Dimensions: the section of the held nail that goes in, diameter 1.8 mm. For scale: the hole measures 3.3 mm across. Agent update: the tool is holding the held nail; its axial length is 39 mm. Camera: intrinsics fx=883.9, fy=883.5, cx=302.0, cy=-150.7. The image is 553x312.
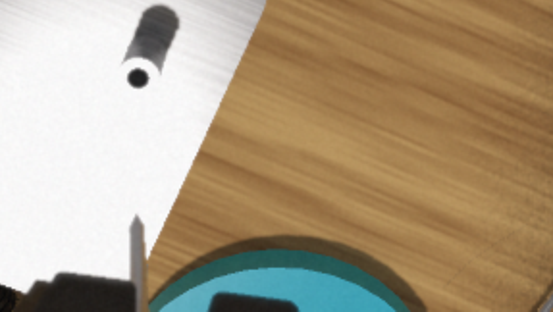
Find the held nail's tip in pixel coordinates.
(136, 213)

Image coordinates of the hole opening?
(138, 78)

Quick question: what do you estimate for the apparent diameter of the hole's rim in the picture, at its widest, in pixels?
24

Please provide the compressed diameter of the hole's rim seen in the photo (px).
21

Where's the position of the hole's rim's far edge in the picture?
(135, 88)

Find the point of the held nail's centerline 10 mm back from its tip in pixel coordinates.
(138, 271)

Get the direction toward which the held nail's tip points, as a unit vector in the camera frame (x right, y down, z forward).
[-0.20, -0.19, 0.96]

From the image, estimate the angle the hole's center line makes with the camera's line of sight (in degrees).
27.5

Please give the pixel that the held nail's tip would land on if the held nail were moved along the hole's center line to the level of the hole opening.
(165, 102)

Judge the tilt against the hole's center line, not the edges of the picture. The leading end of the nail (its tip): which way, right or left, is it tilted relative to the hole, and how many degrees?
Left, 9.3°

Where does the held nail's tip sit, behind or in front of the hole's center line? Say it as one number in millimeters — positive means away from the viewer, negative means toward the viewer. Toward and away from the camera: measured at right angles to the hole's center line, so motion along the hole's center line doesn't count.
2.4

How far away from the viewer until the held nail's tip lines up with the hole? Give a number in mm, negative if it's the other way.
-2.4

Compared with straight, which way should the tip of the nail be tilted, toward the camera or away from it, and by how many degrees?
Toward the camera, 3.4°

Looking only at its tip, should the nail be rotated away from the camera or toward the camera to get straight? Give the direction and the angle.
Toward the camera, 3.4°

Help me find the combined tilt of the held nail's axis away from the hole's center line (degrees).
9.9
